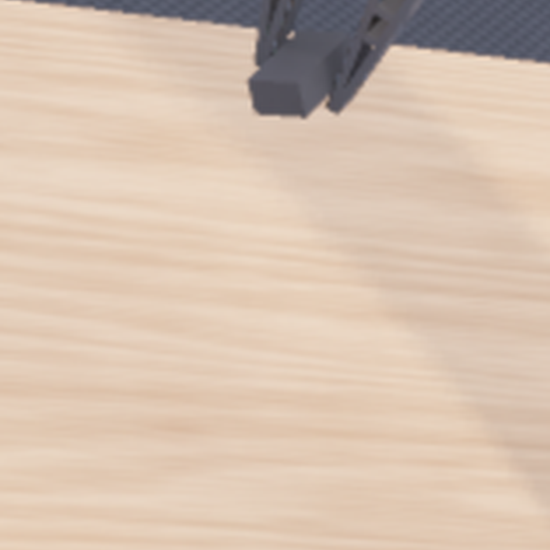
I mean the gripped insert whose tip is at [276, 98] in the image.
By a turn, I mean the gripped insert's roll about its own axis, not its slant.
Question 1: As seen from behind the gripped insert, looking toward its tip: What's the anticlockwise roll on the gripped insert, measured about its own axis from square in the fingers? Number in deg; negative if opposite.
-32
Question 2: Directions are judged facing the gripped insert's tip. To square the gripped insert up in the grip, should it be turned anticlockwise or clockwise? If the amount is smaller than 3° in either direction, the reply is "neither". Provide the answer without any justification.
clockwise
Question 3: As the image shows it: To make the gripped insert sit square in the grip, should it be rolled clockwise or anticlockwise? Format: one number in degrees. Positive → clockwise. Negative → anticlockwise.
32
